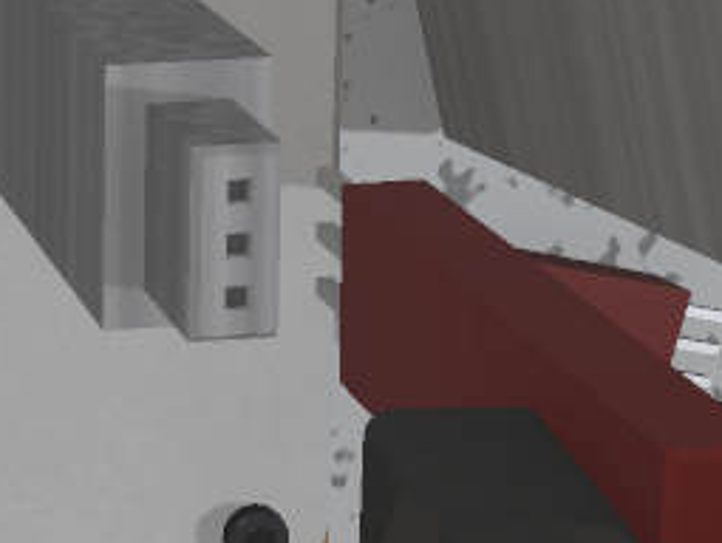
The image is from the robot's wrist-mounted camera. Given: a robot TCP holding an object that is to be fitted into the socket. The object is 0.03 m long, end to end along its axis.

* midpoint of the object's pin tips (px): (324, 230)
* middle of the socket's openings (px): (238, 245)
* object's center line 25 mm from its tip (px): (627, 499)
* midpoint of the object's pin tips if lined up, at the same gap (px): (264, 272)
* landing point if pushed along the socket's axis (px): (296, 204)
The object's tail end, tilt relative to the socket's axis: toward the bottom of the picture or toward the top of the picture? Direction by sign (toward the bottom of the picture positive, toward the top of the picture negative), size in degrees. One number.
-0.5
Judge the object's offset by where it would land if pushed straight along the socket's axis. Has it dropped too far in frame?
No
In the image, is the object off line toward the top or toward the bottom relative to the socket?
Toward the top
